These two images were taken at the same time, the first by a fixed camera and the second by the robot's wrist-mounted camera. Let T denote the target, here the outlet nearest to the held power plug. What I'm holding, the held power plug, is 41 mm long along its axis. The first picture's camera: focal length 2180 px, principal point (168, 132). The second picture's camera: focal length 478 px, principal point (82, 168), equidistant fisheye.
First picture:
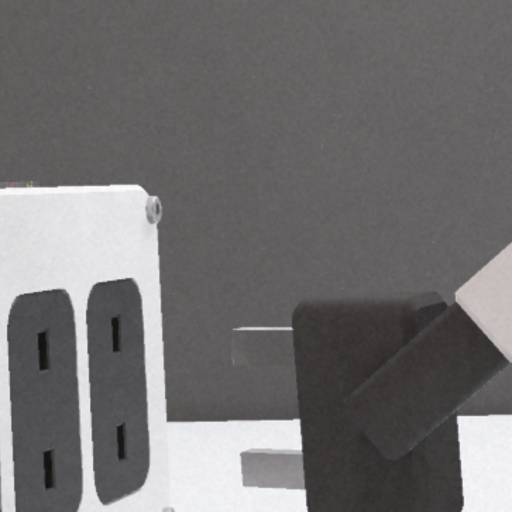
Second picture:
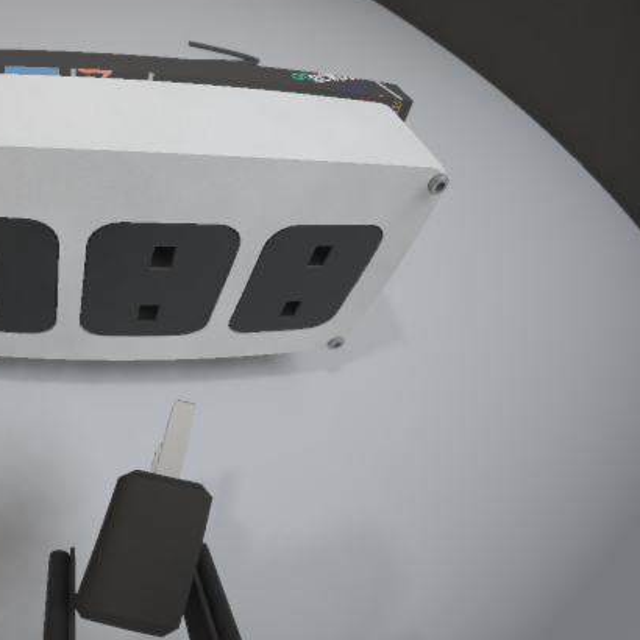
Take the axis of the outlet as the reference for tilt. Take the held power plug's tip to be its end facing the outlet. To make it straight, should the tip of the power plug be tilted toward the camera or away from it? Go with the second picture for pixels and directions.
The tip should be tilted 5° toward the camera.
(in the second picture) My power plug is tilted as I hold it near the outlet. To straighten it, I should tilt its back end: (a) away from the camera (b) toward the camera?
a
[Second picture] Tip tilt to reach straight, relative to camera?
5° toward the camera.
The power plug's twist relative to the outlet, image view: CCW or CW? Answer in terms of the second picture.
CCW
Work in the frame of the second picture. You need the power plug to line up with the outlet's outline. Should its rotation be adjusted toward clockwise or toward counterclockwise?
It should be adjusted toward clockwise.
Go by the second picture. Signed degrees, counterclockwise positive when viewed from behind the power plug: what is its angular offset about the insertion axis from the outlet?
+3
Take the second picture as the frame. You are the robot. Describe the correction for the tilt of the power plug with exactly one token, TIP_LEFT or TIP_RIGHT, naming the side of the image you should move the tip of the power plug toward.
TIP_LEFT
